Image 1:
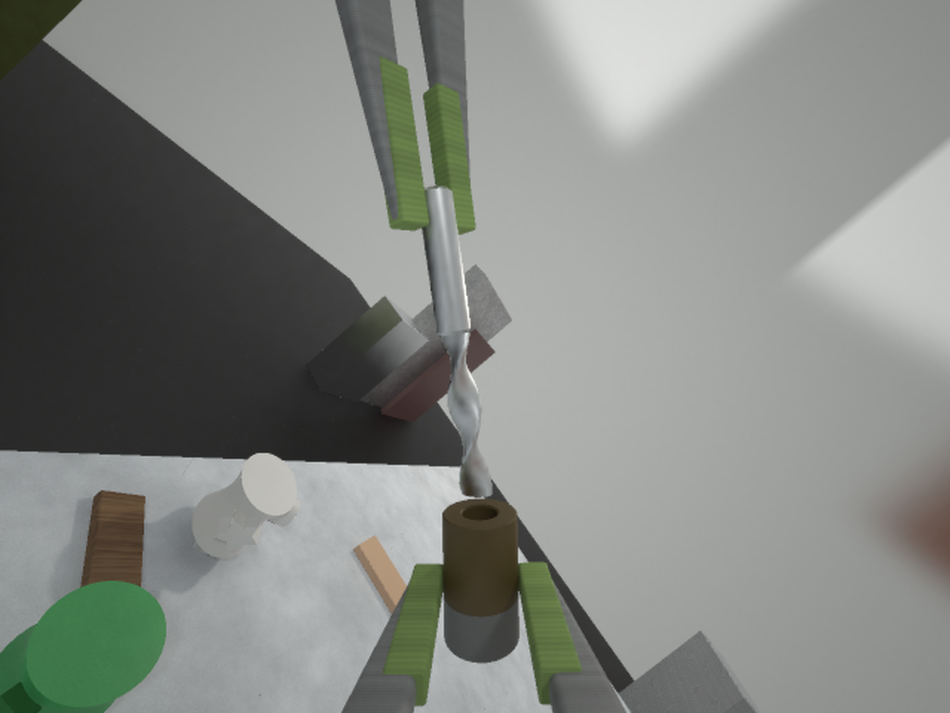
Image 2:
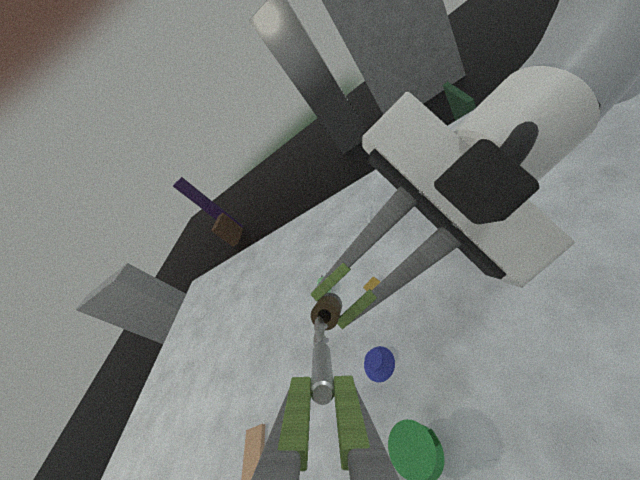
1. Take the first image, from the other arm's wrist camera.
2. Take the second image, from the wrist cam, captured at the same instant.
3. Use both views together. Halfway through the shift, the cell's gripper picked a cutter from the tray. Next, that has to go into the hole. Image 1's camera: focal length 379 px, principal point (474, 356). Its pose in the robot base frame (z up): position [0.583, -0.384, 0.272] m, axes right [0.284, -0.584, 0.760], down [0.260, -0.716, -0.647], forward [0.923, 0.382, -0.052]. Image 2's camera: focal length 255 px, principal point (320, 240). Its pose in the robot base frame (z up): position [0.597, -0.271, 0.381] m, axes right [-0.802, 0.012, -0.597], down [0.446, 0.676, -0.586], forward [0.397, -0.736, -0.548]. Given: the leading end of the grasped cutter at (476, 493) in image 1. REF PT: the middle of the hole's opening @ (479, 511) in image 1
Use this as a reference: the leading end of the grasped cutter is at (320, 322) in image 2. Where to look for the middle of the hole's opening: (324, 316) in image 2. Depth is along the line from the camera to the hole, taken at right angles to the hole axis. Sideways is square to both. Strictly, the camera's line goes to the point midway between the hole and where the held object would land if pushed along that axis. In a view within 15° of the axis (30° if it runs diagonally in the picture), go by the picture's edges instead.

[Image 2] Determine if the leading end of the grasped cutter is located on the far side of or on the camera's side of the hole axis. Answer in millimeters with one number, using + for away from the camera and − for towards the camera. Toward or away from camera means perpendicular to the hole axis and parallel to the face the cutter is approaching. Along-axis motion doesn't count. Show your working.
Image 2: leading end at (320, 322), hole at (324, 316)
Image 1: leading end at (476, 493), hole at (479, 511)
Let g be the gap along the axis, d the offset away from image 2's camera, and s the offset to the right in image 2
s ≈ -0.6 mm
In image 2 it looks 5.0 mm out along the axis: 0.32 g + 0.95 d = 5.0
In image 1 it looks 5.1 mm out along the axis: 0.93 g + 0.35 d - 0.13 s = 5.1
Solving: g = 3.9 mm, d = 3.9 mm
Final answer: +3.9
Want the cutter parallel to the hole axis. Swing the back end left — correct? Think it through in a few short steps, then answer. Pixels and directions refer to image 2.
Leading end at (320, 322)
50 mm back along its center line: (321, 351)
If it were straight, that would be at (306, 350)
The difference has a component of 13.7 px right
At about 1.82 px/mm, that's 13.7 / 1.82 = 7.5 mm
Its back end leans asin(7.5 / 50) = 9° that way, so its leading end points left
Final answer: yes
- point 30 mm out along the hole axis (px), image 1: (478, 409)
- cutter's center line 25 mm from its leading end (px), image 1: (465, 413)
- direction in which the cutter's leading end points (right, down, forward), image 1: [0.13, 0.98, 0.11]
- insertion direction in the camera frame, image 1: [0.02, 1.00, 0.00]
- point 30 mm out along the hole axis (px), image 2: (317, 330)
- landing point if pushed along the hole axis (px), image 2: (321, 320)
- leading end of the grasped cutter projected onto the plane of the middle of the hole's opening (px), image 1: (477, 506)
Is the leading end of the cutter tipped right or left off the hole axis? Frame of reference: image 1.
right
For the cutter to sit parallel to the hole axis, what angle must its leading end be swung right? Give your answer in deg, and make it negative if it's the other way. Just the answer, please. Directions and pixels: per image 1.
-7
